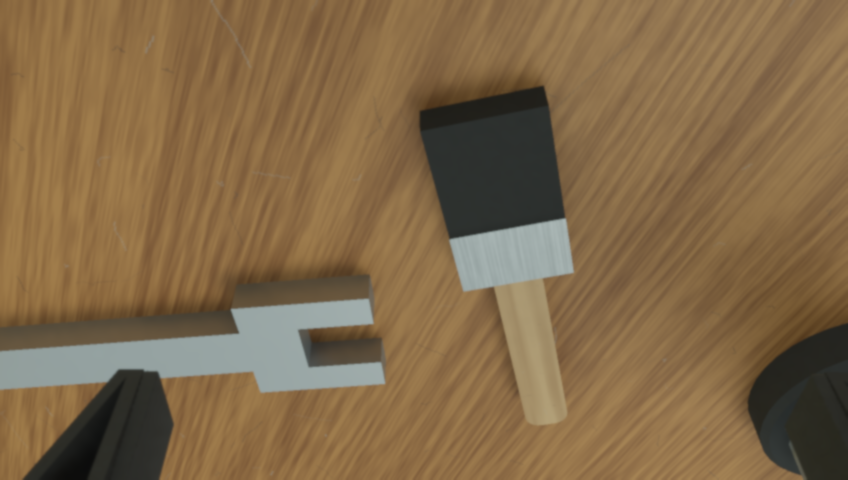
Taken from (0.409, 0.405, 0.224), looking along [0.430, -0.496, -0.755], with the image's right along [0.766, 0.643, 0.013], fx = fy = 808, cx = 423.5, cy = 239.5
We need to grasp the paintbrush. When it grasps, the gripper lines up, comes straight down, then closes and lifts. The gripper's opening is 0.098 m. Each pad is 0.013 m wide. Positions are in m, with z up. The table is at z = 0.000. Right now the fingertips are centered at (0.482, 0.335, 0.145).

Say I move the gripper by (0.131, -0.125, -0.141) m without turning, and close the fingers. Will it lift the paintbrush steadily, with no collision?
Yes

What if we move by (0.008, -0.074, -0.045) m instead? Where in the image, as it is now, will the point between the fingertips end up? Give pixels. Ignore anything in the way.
(292, 412)

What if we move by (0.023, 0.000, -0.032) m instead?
(560, 314)
